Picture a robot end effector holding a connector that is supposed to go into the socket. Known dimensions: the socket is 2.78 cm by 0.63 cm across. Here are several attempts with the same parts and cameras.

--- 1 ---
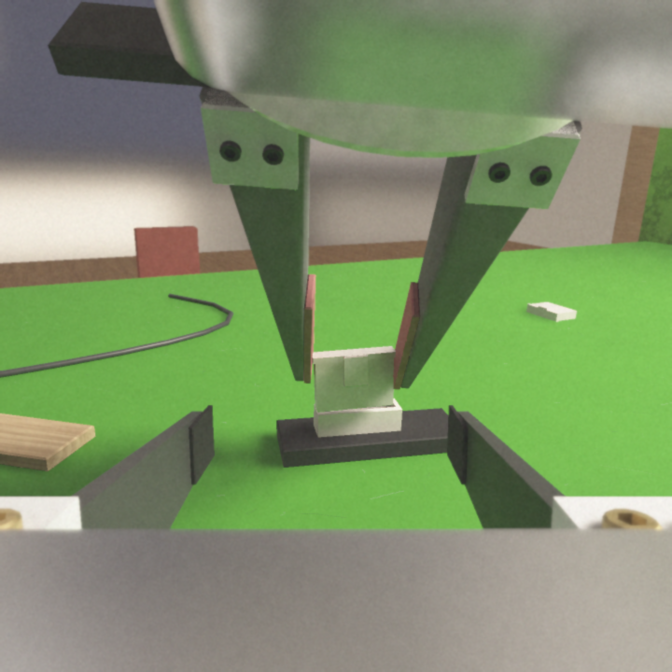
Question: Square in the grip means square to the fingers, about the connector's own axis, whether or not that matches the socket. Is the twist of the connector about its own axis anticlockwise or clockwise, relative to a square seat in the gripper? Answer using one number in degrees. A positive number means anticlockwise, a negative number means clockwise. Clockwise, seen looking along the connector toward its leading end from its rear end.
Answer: 10.7
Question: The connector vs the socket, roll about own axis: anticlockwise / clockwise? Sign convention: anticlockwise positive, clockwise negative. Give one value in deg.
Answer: -1.5
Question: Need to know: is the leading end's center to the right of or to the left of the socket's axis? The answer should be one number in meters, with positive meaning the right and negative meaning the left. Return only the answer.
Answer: -0.0013
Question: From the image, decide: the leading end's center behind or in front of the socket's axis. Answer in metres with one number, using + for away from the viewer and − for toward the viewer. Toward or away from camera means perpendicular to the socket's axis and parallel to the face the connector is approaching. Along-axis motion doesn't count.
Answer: -0.0092
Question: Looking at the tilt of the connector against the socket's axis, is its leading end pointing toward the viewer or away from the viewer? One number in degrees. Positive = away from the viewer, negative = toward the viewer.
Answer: 0.0

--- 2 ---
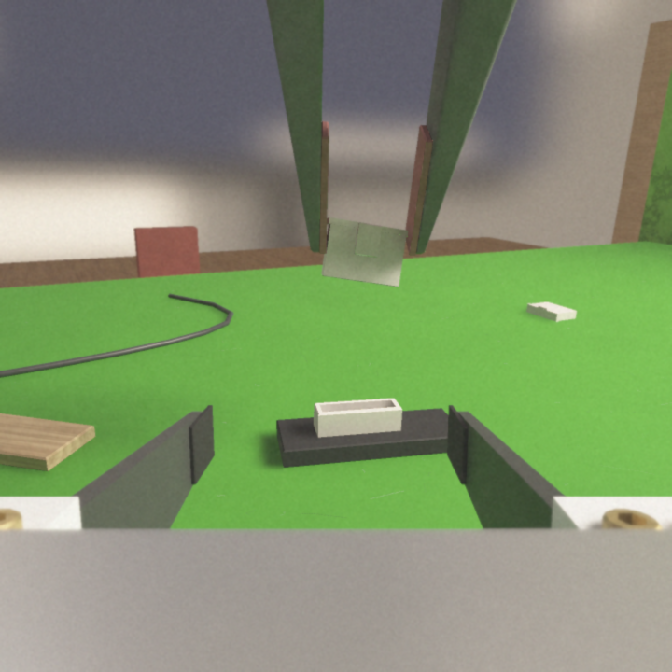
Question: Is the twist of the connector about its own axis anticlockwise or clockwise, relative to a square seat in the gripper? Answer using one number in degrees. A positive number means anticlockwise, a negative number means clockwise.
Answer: 6.9
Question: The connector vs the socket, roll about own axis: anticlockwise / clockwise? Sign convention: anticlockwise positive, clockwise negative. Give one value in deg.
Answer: -3.0
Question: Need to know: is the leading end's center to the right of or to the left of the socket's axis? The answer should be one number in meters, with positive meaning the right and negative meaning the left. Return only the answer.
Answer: -0.0010
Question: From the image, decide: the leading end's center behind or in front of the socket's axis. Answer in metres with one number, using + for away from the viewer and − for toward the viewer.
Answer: 0.0049
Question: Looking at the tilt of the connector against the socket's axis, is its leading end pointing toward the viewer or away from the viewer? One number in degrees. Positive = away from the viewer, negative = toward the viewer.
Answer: -10.9

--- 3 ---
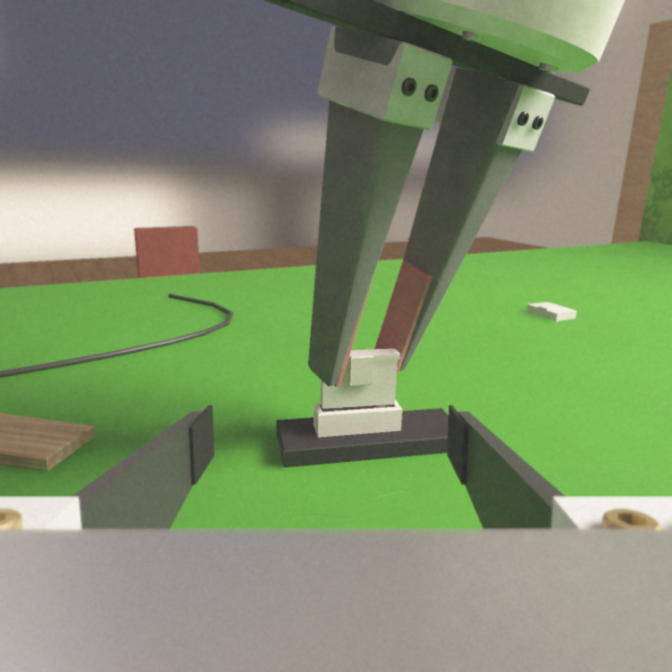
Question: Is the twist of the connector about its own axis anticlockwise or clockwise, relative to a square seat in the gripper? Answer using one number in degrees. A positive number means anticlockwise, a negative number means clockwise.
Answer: -27.7
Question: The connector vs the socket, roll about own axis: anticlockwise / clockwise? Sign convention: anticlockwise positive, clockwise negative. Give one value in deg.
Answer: 0.0
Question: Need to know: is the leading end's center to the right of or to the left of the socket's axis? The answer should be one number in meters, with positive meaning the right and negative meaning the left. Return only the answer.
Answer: -0.0002
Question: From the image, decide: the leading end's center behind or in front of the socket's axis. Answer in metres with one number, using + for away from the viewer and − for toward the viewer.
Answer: 0.0000
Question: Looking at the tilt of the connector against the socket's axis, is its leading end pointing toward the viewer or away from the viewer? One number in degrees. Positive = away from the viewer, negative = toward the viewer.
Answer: -0.1

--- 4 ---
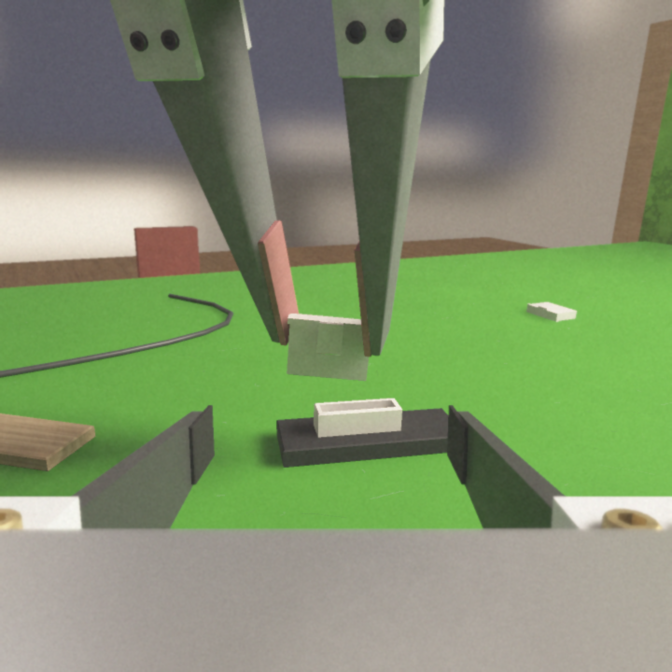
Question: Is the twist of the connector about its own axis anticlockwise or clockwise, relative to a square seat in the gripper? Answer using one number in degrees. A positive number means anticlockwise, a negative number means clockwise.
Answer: 18.0
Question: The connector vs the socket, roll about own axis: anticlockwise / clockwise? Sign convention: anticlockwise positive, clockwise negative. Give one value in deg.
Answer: -12.1
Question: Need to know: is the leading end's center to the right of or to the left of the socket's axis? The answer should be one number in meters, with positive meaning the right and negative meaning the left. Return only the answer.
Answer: -0.0114
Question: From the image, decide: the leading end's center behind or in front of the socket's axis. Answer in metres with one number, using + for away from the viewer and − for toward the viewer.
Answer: -0.0101
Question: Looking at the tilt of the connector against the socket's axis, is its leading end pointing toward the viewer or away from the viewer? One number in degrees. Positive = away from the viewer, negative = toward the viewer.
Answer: -0.2

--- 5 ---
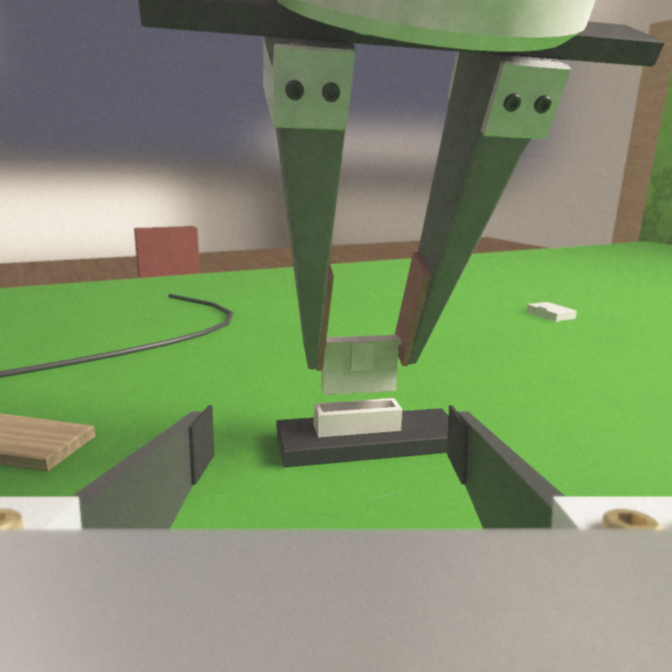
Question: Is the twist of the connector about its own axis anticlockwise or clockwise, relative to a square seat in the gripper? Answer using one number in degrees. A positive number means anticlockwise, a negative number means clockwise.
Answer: 0.0
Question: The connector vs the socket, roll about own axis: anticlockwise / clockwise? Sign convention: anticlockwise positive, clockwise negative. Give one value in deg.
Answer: 0.0
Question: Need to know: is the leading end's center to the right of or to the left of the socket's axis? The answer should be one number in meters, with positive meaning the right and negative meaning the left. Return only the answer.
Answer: 0.0000
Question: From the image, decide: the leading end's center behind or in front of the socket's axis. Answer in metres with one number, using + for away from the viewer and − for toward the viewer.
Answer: 0.0000
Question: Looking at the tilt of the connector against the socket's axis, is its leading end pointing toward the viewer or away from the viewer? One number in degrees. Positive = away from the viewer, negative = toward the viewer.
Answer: 0.0
